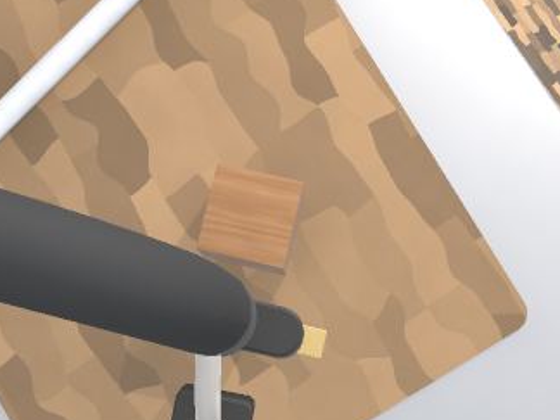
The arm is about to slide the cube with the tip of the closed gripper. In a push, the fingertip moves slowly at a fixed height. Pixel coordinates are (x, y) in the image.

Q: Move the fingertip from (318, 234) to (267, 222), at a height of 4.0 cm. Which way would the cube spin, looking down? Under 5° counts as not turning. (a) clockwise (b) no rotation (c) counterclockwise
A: b
